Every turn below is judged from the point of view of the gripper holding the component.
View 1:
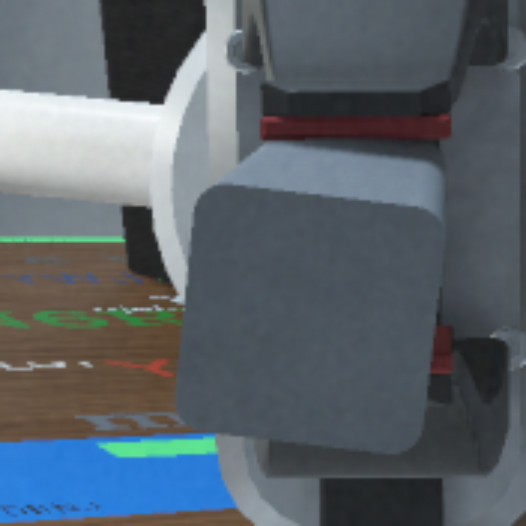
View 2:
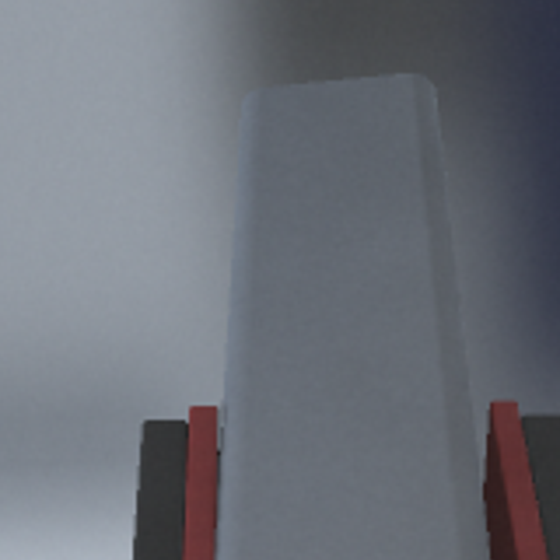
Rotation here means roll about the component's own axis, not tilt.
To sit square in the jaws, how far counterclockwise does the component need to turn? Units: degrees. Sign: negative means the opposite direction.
-7
